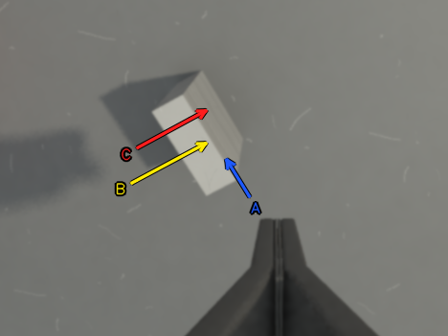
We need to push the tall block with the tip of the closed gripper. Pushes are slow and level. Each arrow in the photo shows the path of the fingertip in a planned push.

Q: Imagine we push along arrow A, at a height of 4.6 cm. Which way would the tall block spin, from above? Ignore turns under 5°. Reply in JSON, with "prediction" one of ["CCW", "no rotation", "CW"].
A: {"prediction": "no rotation"}
